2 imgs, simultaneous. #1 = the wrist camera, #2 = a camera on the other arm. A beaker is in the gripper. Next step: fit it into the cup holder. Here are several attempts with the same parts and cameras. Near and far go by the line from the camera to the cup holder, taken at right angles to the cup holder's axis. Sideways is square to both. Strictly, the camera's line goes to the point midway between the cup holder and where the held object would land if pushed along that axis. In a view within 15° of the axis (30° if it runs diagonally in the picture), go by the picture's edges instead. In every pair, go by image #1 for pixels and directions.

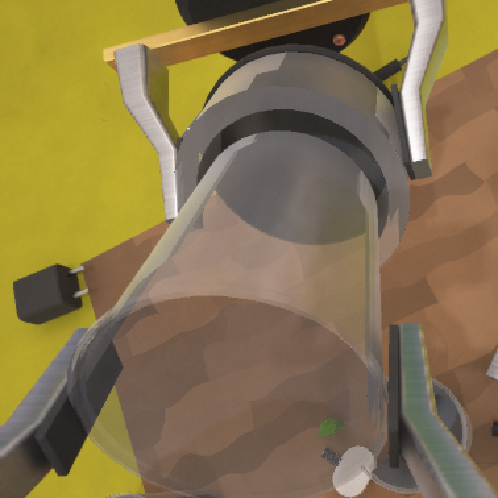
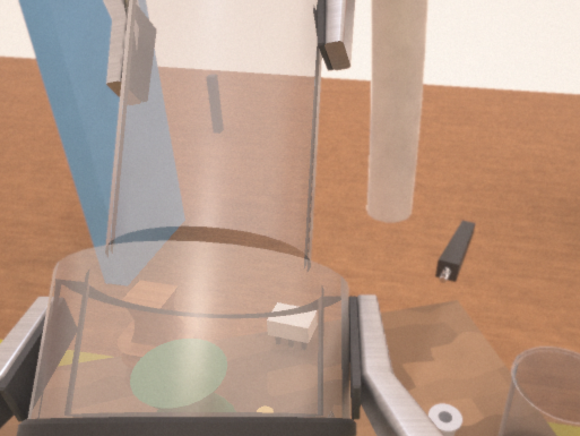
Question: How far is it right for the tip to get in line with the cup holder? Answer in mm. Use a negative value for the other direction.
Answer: 0.0
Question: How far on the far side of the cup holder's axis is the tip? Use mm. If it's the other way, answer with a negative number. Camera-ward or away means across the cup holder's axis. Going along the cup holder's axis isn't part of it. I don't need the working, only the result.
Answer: 0.0
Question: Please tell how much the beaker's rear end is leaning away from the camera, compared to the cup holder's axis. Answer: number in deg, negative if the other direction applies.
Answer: 0
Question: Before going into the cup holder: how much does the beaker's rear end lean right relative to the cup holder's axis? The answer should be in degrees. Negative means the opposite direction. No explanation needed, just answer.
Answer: 0
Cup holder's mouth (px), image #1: (294, 202)

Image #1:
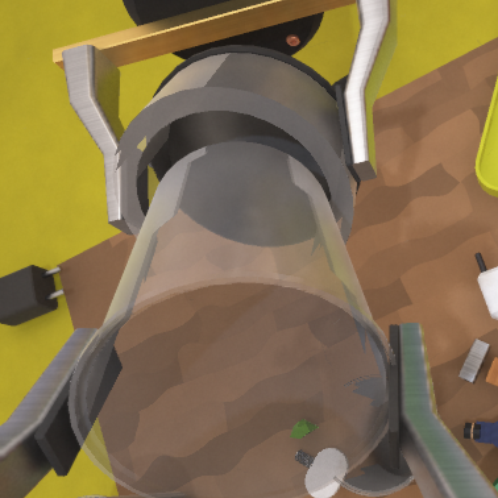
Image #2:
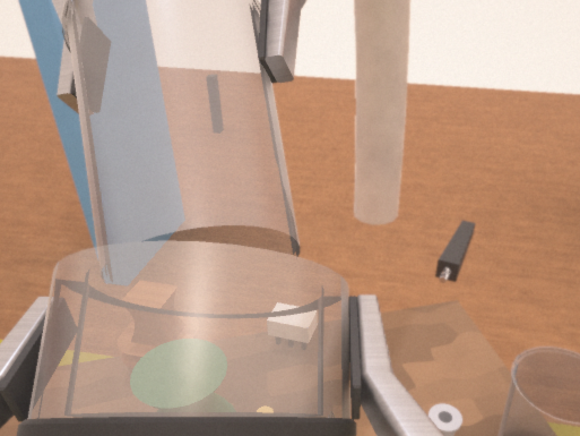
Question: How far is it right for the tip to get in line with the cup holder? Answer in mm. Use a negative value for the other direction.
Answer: -4.6
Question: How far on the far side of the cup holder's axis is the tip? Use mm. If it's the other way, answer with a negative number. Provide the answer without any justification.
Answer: 1.1
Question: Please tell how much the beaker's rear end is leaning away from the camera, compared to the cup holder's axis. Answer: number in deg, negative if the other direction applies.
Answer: -8
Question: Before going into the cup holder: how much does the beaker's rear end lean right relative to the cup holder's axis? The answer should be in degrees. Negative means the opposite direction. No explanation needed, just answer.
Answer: 9
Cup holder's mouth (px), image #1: (236, 204)

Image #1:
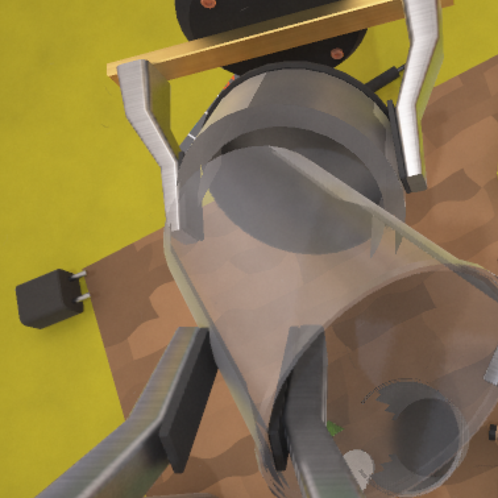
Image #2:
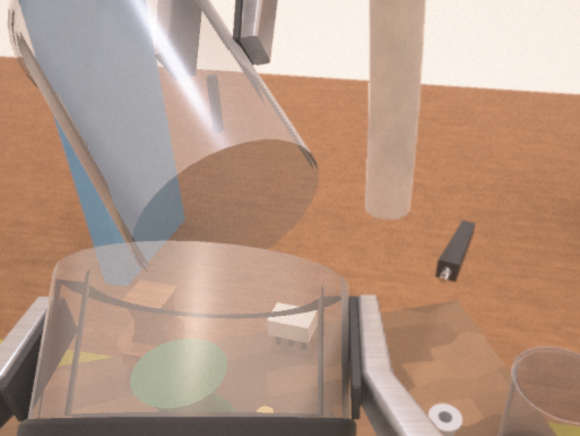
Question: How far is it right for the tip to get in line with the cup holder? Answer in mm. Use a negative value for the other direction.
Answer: 8.5
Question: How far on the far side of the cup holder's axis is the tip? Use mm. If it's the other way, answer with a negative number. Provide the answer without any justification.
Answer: -1.4
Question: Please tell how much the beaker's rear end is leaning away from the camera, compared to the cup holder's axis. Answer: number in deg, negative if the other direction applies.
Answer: -15
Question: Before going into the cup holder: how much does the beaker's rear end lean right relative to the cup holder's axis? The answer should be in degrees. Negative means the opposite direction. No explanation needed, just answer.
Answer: 29
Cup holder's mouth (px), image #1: (293, 215)

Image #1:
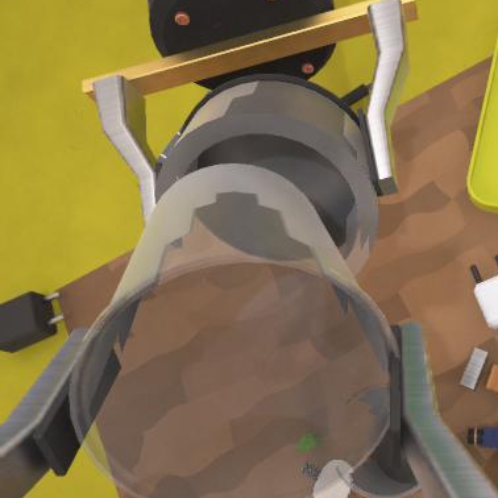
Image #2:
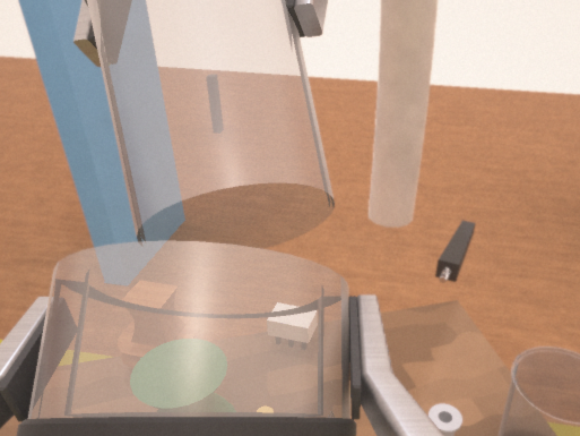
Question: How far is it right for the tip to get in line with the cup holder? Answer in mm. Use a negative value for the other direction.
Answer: 6.9
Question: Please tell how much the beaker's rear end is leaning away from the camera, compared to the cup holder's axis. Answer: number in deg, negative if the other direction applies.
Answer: -12
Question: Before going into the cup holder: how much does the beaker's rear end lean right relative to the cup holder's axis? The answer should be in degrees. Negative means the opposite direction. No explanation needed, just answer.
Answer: 8
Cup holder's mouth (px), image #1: (269, 219)

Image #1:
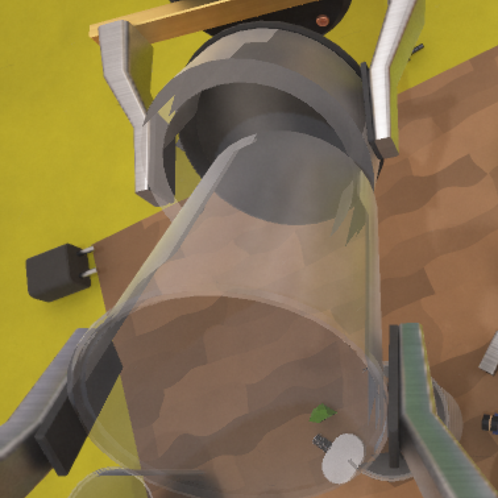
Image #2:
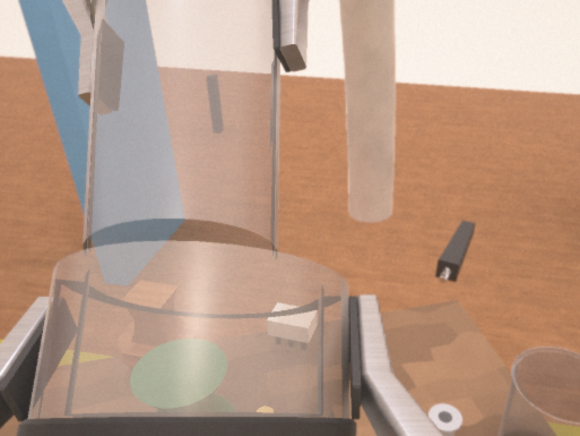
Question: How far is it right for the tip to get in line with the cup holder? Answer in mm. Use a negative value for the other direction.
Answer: -13.3
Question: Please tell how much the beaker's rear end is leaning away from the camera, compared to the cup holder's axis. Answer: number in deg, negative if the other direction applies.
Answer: -2
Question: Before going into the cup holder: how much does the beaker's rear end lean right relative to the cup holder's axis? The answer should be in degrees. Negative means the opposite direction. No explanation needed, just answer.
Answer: 3
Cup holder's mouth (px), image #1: (259, 177)

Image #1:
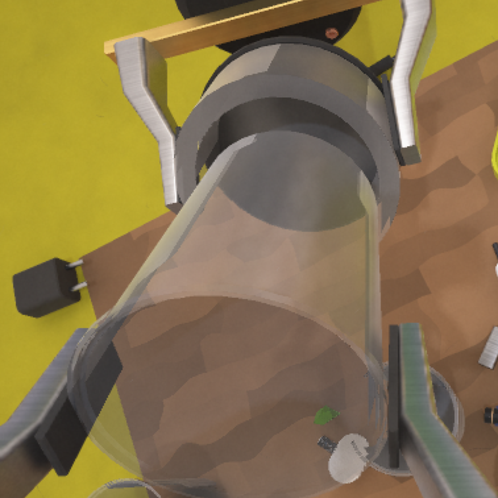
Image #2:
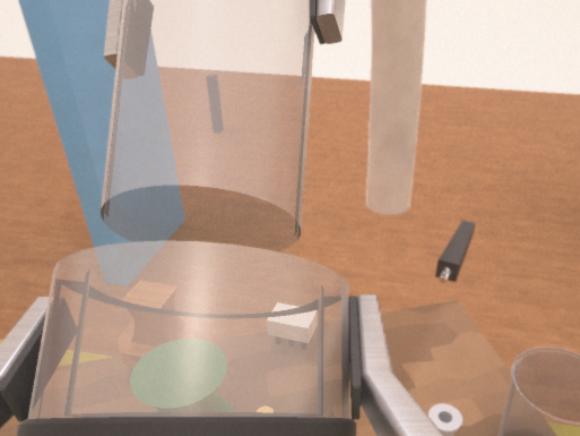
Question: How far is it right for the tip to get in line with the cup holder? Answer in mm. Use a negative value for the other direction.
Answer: -2.8
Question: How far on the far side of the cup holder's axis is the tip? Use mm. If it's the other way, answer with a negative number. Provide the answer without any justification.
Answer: -1.1
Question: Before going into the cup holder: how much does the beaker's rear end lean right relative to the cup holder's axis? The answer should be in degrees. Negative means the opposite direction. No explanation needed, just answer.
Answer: 0
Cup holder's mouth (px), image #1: (289, 187)
